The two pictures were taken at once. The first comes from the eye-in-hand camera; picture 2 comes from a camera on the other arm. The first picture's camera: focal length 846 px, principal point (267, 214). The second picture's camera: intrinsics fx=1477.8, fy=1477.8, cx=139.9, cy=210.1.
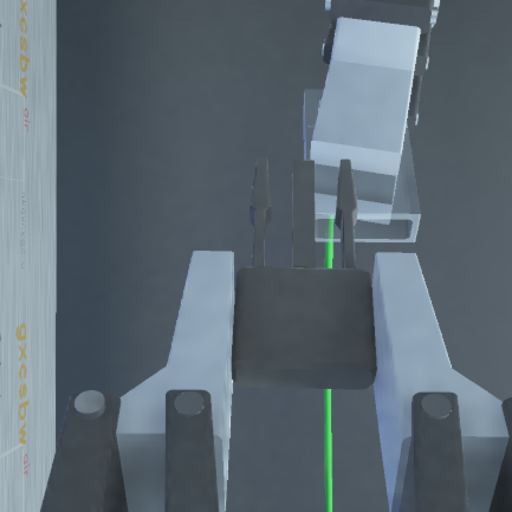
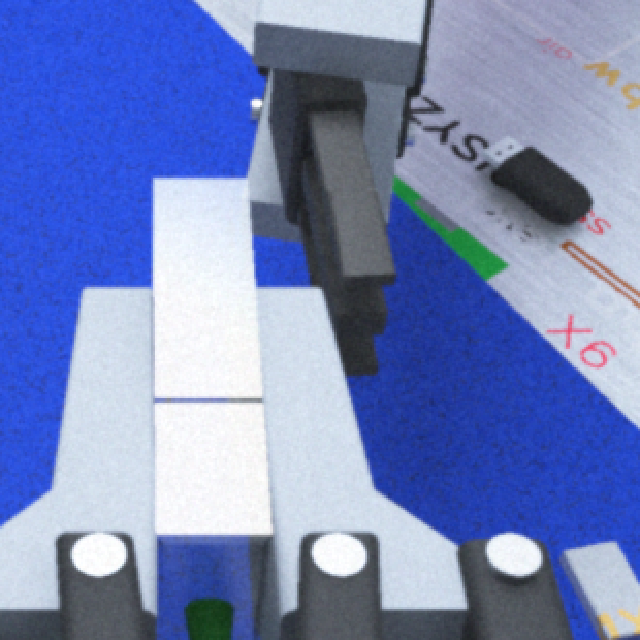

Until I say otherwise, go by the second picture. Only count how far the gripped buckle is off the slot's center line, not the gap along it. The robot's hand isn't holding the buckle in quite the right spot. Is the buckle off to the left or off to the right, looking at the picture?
It's off to the right.
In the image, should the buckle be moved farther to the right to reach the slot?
No
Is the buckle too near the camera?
No
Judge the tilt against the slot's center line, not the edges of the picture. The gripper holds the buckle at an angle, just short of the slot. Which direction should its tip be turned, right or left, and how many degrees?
Left, 4 degrees
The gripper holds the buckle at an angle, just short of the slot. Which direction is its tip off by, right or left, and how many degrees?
Right, 4 degrees
